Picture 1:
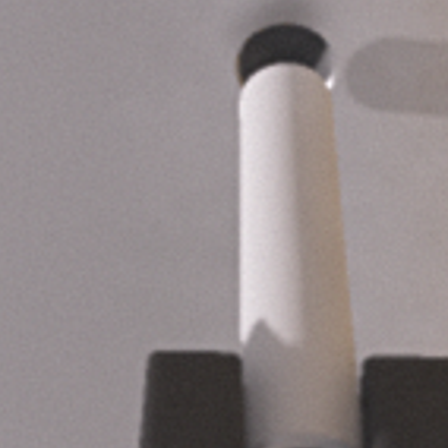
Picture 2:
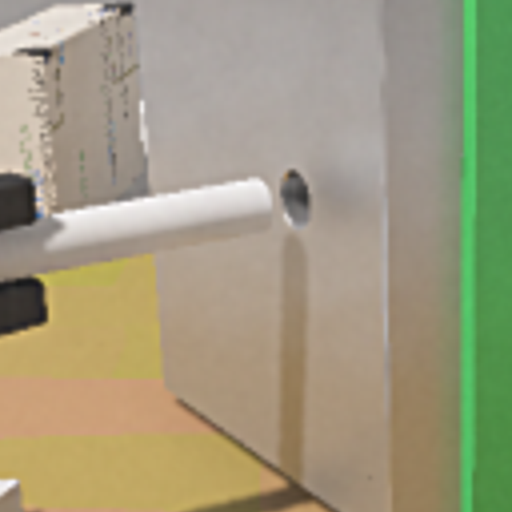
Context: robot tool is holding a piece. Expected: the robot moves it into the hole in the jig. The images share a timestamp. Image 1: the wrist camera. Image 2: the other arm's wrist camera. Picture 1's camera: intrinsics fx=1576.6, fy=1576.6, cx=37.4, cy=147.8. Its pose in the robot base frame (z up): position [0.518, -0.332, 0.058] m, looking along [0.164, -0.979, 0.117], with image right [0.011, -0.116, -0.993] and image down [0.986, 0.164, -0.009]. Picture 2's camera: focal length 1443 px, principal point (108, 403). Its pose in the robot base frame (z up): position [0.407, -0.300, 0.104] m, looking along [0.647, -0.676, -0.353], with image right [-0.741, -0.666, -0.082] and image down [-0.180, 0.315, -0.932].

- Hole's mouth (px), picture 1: (285, 66)
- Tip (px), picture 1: (285, 102)
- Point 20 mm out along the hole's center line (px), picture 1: (292, 195)
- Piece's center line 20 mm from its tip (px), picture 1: (292, 241)
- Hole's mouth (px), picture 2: (295, 200)
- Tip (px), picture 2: (260, 205)
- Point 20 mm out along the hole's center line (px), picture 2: (177, 221)
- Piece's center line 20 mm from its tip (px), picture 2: (140, 227)
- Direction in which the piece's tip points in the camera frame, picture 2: [0.92, -0.20, 0.33]
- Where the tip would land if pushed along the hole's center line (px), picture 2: (295, 199)
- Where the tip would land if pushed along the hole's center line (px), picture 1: (284, 65)
